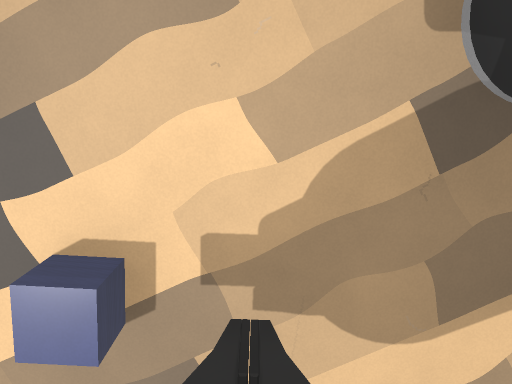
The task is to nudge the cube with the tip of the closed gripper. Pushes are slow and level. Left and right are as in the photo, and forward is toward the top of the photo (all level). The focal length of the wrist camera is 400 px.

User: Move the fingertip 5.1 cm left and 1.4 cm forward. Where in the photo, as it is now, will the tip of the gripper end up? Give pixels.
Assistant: (79, 286)

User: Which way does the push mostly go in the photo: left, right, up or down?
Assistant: left

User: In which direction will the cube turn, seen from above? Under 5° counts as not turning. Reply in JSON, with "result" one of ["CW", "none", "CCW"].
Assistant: {"result": "CCW"}
